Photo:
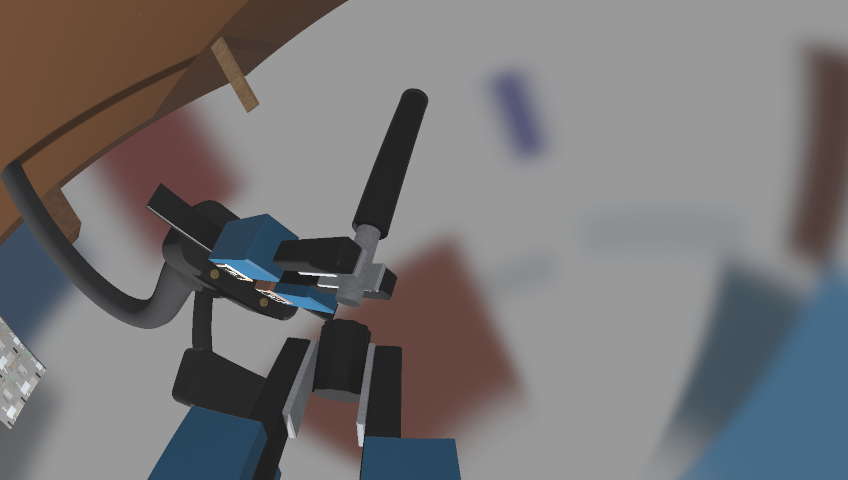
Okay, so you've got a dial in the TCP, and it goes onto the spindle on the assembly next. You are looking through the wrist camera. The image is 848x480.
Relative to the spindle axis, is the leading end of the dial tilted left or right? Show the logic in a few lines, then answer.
Leading end at x=346, y=329
20 mm back along its center line: x=339, y=386
If it were straight, that would be at x=331, y=387
The difference has a component of 7.9 px right
At about 3.19 px/mm, that's 7.9 / 3.19 = 2.5 mm
Its back end leans asin(2.5 / 20) = 7° that way, so its leading end points left
Final answer: Left
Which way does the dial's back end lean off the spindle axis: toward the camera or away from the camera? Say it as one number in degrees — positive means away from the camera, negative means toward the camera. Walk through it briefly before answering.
If it were straight, the dial would be seen about 79° from end-on
It's seen about 66° from end-on
Its back end leans 79 - 66 = 13° toward the camera, so its leading end points away from the camera
Final answer: -13
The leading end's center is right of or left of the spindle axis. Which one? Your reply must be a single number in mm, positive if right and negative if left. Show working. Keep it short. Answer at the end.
Leading end at x=346, y=329, spindle at x=347, y=302
Gap along the axis ≈ 9.4 mm
Pushed straight on, it lands at x=353, y=304
Its miss has a component of 6.4 px right
Scale that way ≈ 2.91 px/mm
Offset = 6.4 / 2.91 = 2.2 mm
Final answer: +2.2
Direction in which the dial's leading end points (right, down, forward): [-0.01, -0.75, 0.66]
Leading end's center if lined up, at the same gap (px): x=340, y=327
